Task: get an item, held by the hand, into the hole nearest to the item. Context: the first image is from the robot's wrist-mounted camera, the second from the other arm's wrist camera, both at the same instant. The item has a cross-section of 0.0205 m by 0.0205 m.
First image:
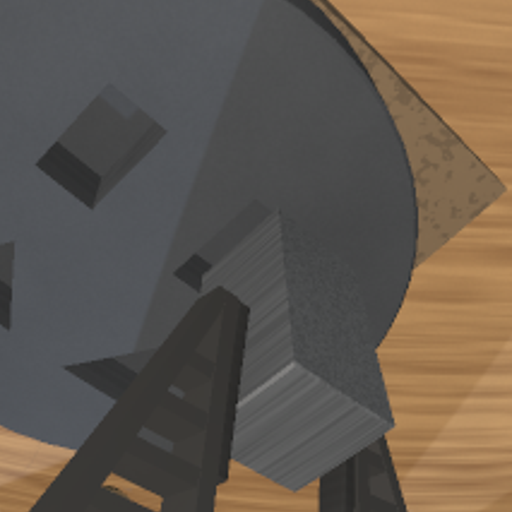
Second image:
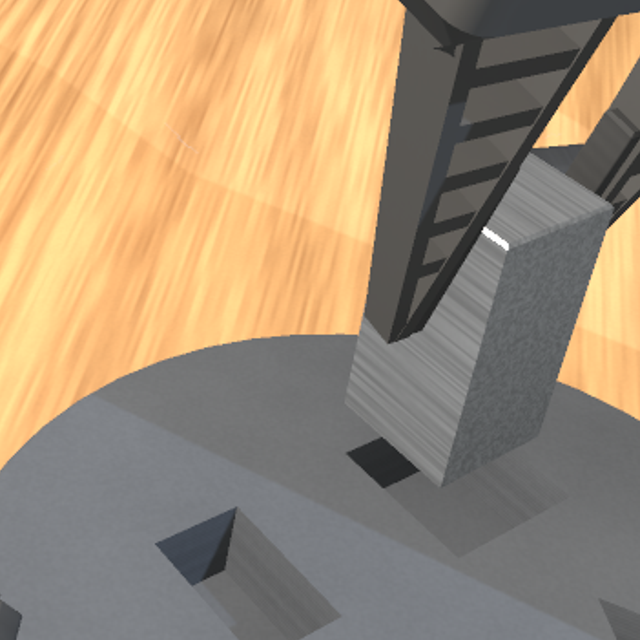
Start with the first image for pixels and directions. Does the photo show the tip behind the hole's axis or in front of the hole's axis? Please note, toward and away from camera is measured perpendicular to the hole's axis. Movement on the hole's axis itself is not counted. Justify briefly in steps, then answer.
The first image: tip at (279, 272), hole at (257, 271)
The second image: tip at (440, 421), hole at (457, 475)
Let g be the gap along the axis, d the offset away from the first image's camera, and s the offset to the right in the first image
s ≈ 4.1 mm
In the first image it looks 0.6 mm out along the axis: 0.6 g + 0.8 d - 0.02 s = 0.6
In the second image it looks -4.7 mm across the axis (right is positive): 0.96 d - 0.28 s = -4.7
Solving: g = 6.1 mm, d = -3.7 mm
Answer: In front
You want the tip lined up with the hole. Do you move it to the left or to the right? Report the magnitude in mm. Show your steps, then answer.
Tip at (279, 272), hole at (257, 271)
Gap along the axis ≈ 6.1 mm
Pushed straight in, it lands at (276, 254)
Its miss has a component of 21.0 px to the right
Scale that way ≈ 5.07 px/mm
Offset = 21.0 / 5.07 = 4.1 mm
Answer: 4.1 mm left
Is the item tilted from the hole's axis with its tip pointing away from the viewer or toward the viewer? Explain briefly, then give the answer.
If it were straight, the item would be seen about 37° from end-on
It's seen about 35° from end-on
Its tail end leans 37 - 35 = 2° toward the viewer, so its tip points away from the viewer
Answer: Away
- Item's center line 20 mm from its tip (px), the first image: (285, 341)
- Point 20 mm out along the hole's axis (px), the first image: (263, 338)
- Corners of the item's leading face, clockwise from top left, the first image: (205, 274), (278, 209), (351, 269), (279, 328)
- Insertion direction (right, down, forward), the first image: [-0.14, -0.37, 0.92]
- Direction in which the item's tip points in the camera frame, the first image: [-0.11, -0.35, 0.93]
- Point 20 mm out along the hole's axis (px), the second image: (491, 369)
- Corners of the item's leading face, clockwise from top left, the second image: (348, 405), (441, 363), (532, 437), (439, 487)
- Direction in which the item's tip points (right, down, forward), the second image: [-0.13, 0.81, 0.58]
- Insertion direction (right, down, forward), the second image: [-0.16, 0.82, 0.55]
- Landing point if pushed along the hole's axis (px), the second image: (431, 452)
